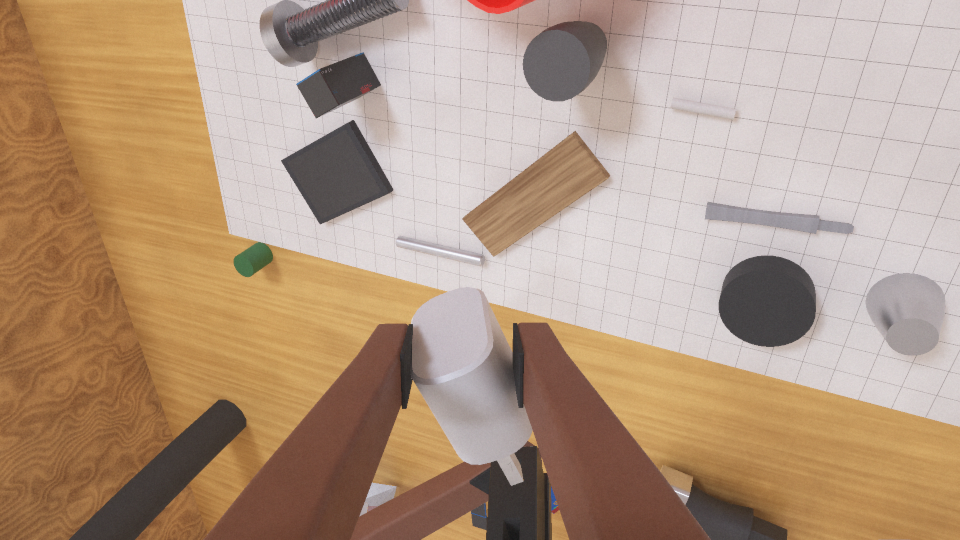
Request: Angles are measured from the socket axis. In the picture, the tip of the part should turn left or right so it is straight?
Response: left
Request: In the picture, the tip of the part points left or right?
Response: right
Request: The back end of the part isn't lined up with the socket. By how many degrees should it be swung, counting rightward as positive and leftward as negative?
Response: +9°
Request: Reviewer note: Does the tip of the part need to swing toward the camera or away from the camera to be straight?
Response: The tip needs to swing 7° away from the camera.
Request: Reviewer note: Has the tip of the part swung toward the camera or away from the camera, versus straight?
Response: The tip has swung 7° toward the camera.
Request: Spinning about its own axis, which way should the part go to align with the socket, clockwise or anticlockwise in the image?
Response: It should go clockwise.
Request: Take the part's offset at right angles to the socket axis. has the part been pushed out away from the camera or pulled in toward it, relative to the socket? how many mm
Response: pushed out away from the camera, 3.4 mm
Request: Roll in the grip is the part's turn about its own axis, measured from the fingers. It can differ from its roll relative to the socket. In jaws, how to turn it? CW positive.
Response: +4°
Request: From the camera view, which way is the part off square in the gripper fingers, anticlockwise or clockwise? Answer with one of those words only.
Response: anticlockwise
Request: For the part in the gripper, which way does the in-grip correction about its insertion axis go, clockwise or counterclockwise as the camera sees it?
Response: clockwise
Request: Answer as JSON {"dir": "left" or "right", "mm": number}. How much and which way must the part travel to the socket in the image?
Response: {"dir": "left", "mm": 4.2}
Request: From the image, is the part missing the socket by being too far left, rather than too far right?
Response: No
